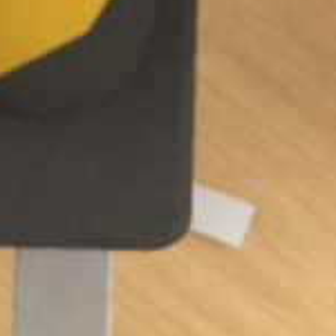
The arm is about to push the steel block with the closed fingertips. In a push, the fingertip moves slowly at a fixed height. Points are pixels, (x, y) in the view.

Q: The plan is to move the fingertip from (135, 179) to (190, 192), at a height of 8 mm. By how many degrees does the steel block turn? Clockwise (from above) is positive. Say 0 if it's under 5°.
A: 11
